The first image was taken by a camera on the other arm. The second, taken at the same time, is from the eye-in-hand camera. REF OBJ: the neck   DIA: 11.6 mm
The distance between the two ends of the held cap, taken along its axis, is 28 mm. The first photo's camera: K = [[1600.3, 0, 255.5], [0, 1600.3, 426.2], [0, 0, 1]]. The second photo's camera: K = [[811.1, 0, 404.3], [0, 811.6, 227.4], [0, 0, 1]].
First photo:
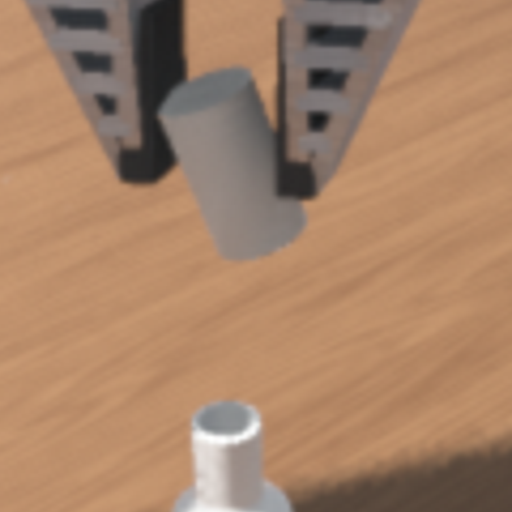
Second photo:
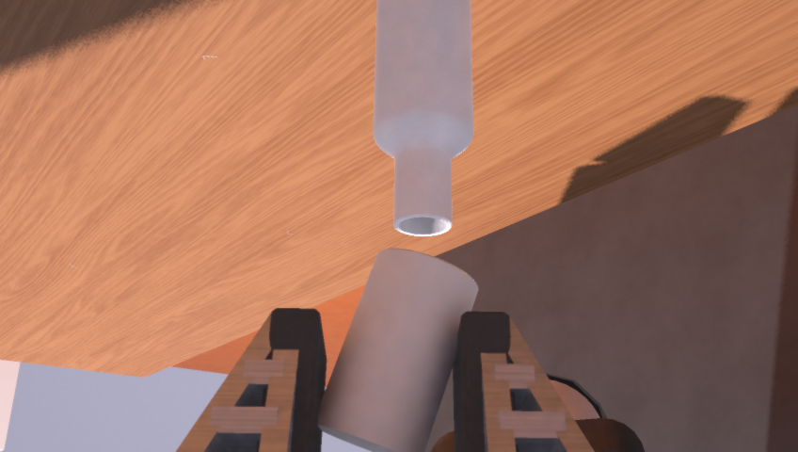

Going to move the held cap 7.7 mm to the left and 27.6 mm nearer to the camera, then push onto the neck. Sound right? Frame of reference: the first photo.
No. Tilt the held cap's tail end 18.1° to the right and 4.2° nearer to the camera, pivoting on its leading end. Then make that move, and guide it straight on.
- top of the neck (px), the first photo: [225, 420]
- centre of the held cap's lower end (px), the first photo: [262, 236]
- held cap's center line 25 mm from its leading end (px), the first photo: [210, 106]
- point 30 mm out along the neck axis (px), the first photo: [216, 262]
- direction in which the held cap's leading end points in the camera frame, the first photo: [0.35, 0.79, 0.51]
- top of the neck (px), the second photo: [422, 226]
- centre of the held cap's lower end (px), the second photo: [427, 271]
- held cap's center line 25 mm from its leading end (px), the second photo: [372, 426]
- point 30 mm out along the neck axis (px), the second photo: [421, 378]
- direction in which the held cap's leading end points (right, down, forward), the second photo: [0.33, -0.88, 0.33]
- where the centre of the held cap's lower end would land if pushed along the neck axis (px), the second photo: [428, 162]
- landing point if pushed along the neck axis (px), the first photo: [266, 327]
